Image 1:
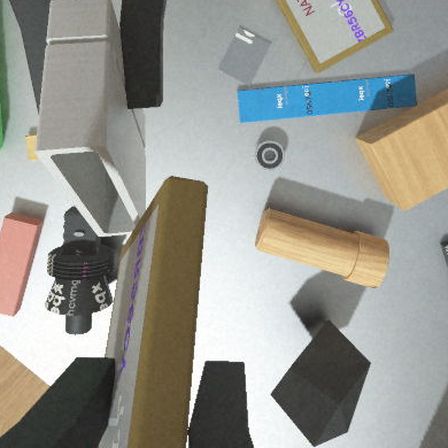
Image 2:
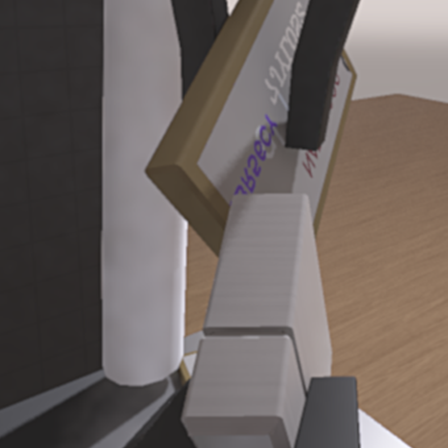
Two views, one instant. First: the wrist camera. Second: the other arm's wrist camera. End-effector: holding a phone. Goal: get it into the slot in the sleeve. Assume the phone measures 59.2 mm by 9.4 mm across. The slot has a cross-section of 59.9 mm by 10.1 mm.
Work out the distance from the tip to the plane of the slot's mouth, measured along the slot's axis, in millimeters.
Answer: 7.4 mm

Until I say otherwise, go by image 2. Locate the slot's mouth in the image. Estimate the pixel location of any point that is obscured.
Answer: [289, 286]

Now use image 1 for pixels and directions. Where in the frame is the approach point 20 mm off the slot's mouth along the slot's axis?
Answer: [98, 277]

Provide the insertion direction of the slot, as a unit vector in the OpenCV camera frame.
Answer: [-0.11, -0.87, 0.49]

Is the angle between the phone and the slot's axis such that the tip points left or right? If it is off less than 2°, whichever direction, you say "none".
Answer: right

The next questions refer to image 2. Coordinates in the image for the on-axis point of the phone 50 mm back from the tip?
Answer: [282, 105]

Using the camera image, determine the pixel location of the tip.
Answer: [227, 252]

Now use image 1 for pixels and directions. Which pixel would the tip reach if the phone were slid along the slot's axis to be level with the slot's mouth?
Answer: [158, 191]

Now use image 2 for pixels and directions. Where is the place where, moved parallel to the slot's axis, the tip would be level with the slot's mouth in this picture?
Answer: [221, 280]

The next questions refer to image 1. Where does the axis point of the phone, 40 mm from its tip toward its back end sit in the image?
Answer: [135, 396]

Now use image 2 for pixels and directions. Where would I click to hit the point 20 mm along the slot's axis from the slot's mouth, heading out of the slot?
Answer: [298, 215]

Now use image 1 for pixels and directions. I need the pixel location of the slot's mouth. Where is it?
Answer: [101, 199]

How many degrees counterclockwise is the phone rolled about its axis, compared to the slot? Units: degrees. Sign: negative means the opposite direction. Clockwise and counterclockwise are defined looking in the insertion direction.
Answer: -18.8

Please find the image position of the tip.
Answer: [158, 218]

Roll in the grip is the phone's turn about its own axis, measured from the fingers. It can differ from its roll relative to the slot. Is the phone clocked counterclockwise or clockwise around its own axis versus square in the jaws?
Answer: clockwise

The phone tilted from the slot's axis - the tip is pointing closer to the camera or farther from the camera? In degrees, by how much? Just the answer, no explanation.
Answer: 0.0°

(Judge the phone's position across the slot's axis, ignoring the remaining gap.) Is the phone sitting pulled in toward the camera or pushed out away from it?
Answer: Pulled in toward the camera, 5.0 mm.

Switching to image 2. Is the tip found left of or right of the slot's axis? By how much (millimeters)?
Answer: left, 15.3 mm

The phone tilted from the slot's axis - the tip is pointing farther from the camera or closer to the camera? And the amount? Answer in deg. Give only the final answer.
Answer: farther, 3.2°

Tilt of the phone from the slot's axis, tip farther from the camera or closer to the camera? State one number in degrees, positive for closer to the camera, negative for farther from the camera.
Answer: -3.2
